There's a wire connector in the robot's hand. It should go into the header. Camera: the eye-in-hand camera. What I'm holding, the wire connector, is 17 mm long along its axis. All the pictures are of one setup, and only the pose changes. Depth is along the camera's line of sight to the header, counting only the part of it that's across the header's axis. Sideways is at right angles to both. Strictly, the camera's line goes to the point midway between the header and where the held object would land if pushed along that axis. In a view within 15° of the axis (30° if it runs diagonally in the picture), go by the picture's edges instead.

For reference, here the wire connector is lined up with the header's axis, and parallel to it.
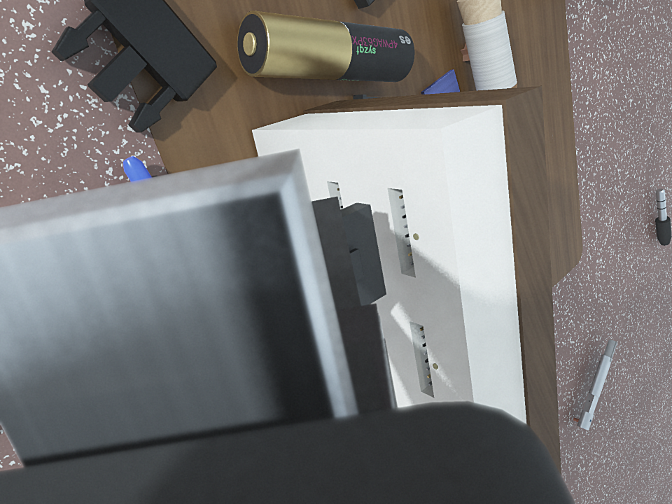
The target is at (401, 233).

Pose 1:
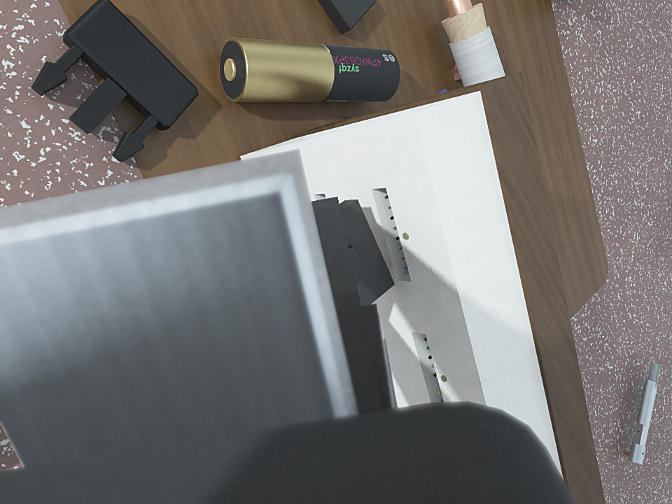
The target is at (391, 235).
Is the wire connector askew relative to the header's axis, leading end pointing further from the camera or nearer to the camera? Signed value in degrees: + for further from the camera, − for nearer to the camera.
-4.3

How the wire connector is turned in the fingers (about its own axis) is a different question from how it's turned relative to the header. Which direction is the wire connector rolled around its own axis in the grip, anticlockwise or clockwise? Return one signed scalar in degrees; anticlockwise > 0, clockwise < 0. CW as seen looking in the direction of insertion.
8.5

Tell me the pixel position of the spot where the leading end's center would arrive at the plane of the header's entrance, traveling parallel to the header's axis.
(382, 236)

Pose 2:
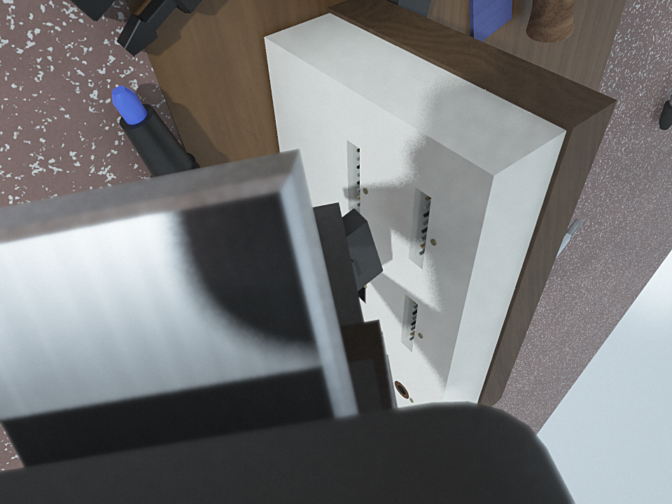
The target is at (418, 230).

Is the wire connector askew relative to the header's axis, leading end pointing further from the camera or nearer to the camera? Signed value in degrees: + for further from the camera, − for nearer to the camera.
-16.1

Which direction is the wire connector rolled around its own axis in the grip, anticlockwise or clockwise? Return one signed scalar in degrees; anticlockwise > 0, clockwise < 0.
-32.4

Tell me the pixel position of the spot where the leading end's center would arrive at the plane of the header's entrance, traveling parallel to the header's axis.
(405, 219)

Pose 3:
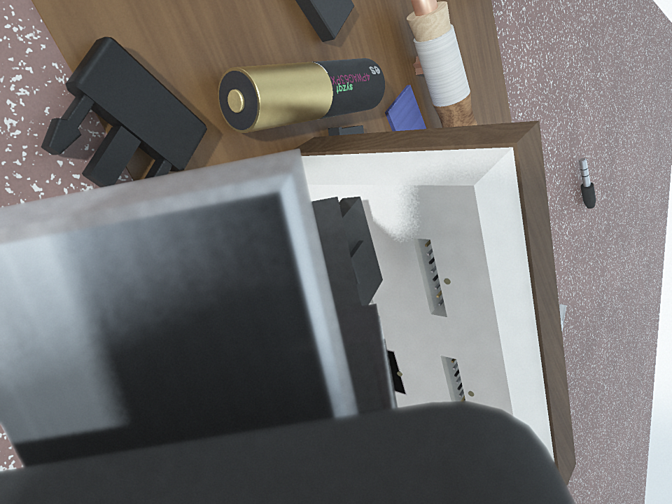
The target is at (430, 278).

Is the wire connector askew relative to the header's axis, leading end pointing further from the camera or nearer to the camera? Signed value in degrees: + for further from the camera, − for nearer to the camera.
11.7

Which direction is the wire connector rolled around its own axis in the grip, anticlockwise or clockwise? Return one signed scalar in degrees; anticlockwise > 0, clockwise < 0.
2.2

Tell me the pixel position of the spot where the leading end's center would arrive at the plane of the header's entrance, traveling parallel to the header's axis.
(384, 221)

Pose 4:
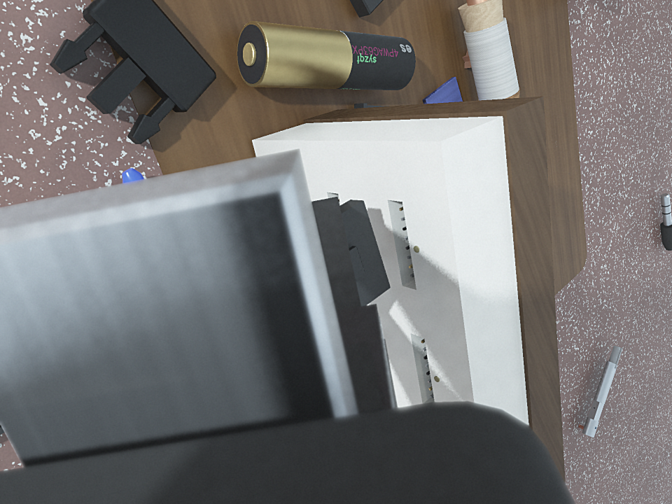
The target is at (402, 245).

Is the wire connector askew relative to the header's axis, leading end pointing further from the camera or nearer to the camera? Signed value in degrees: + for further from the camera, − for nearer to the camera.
-2.5

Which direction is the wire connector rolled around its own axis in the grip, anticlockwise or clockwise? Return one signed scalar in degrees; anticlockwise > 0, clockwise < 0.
3.2

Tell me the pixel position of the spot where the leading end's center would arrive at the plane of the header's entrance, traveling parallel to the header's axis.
(396, 231)

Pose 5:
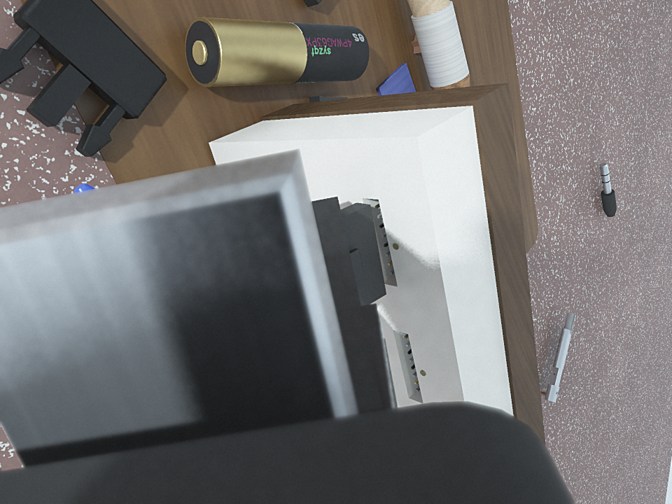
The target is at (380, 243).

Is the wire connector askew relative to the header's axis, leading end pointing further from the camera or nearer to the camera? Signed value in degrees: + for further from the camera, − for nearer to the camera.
-3.4

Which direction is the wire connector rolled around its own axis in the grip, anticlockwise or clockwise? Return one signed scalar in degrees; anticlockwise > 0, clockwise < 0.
0.0

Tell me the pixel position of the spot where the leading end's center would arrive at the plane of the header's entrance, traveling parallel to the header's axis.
(380, 243)

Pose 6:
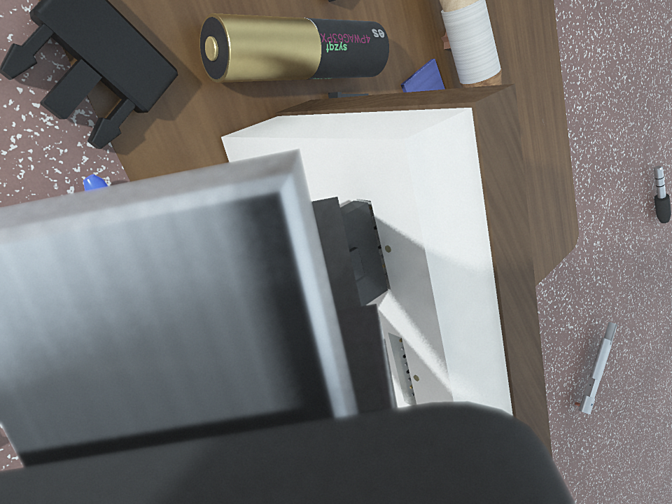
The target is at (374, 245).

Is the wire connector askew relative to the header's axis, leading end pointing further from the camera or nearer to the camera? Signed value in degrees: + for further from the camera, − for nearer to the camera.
0.3

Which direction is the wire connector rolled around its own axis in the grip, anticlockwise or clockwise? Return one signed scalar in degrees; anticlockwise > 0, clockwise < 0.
0.0

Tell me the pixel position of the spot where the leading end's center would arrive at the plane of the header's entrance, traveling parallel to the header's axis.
(373, 244)

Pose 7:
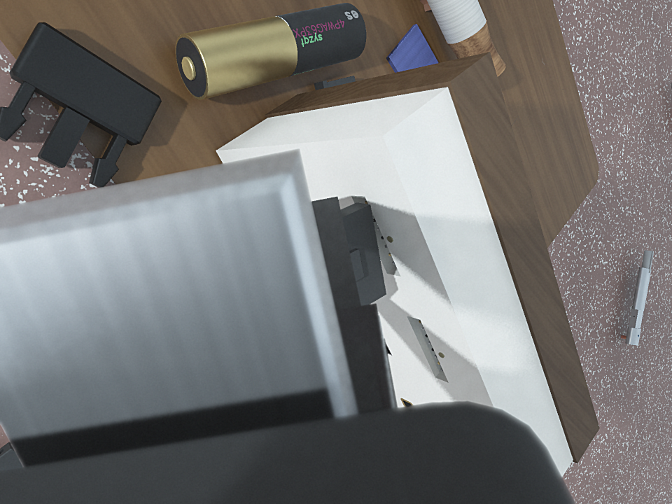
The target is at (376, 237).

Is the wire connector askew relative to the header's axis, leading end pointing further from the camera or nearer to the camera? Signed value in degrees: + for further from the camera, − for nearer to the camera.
7.7

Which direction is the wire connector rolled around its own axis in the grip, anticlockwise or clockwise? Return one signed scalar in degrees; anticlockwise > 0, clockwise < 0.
0.0

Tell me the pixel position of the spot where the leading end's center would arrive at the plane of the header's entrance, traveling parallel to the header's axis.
(381, 240)
